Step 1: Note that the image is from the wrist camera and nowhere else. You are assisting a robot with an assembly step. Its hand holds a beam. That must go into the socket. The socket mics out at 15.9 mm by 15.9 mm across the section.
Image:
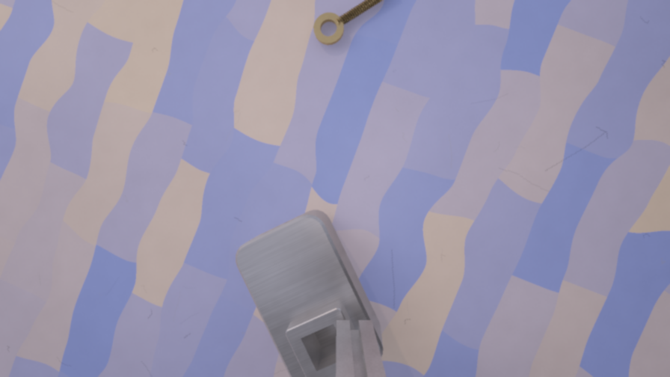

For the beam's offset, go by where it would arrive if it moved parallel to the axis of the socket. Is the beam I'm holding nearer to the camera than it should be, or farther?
It's nearer than it should be.
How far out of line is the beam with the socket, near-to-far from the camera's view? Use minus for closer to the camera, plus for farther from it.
-7.1 mm
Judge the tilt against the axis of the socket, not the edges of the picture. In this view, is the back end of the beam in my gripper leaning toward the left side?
No
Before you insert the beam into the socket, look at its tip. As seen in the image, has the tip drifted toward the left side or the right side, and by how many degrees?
The left side, 4 degrees
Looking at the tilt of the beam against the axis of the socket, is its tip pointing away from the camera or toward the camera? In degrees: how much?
away, 3°
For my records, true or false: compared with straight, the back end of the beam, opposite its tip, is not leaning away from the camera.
True
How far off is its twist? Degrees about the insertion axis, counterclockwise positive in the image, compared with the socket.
-26
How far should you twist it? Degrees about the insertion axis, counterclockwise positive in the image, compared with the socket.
+26
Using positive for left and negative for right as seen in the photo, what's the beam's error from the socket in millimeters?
-11.8 mm
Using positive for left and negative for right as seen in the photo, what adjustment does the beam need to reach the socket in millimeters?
+11.8 mm
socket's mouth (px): [324, 347]
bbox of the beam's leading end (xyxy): [336, 319, 371, 355]
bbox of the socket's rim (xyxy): [300, 323, 349, 371]
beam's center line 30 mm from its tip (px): [358, 374]
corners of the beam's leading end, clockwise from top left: [336, 319], [371, 319], [371, 355], [336, 355]
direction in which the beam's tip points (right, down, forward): [0.01, 0.00, 1.00]
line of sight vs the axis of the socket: 27°
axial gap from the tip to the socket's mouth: 1.0 mm
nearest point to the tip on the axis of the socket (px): [324, 348]
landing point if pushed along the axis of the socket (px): [354, 336]
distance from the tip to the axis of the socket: 13.7 mm
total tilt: 5°
